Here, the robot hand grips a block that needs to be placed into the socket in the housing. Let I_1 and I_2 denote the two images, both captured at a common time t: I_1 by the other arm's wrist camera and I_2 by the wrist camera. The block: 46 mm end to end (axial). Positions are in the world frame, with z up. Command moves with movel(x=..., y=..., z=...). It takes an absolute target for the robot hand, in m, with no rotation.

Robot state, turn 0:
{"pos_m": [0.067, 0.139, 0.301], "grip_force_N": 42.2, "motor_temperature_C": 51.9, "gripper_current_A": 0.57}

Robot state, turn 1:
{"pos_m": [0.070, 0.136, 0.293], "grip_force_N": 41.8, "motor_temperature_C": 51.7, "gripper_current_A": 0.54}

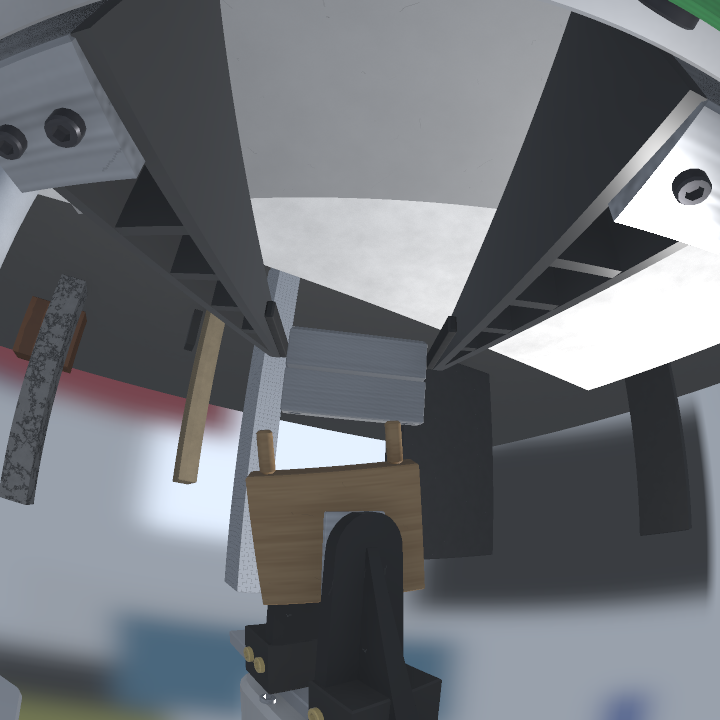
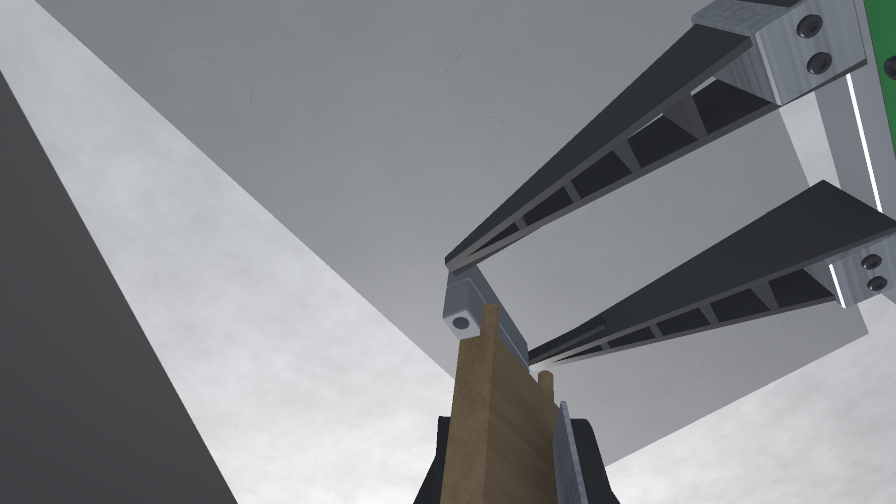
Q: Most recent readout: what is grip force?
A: 41.8 N

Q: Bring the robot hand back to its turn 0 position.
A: movel(x=0.067, y=0.139, z=0.301)

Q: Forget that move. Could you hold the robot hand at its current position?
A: movel(x=0.070, y=0.136, z=0.293)
